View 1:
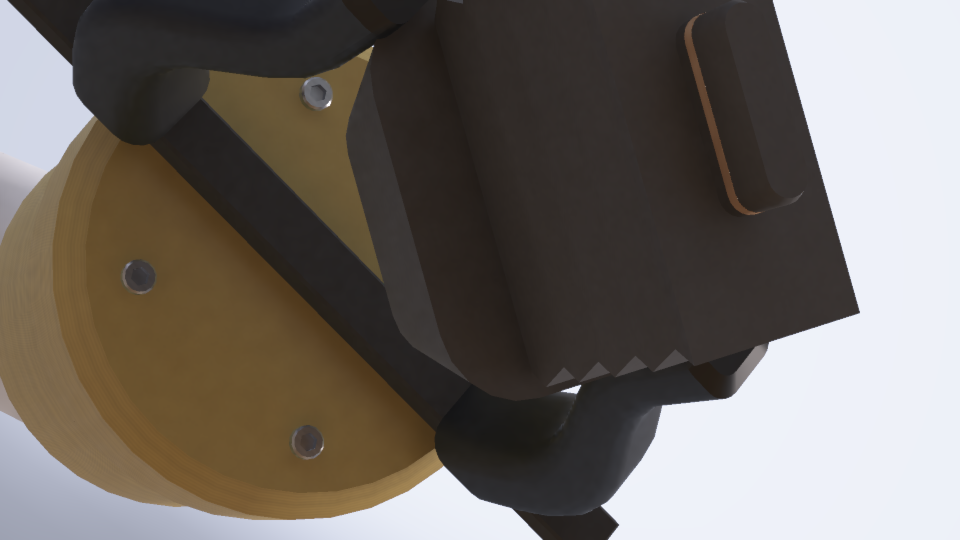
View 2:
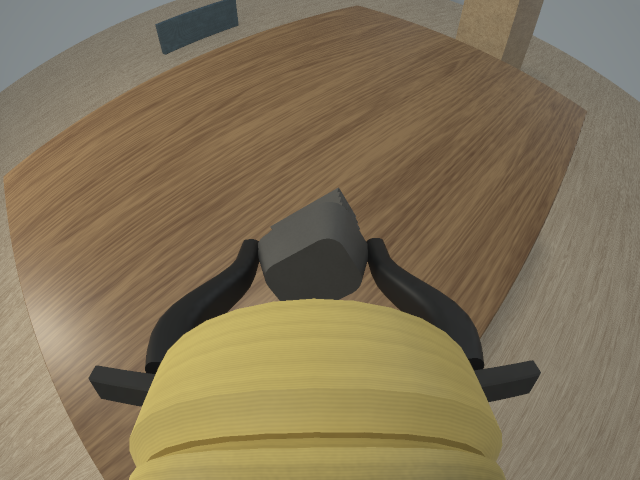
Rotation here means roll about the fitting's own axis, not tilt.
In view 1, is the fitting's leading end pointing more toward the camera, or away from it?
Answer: Toward

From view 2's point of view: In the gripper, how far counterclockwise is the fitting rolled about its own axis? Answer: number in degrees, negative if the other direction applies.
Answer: 31

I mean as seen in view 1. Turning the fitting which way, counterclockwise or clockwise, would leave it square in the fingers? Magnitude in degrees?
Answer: 31 deg counterclockwise

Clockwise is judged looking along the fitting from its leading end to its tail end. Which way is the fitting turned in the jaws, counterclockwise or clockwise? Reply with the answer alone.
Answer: Clockwise
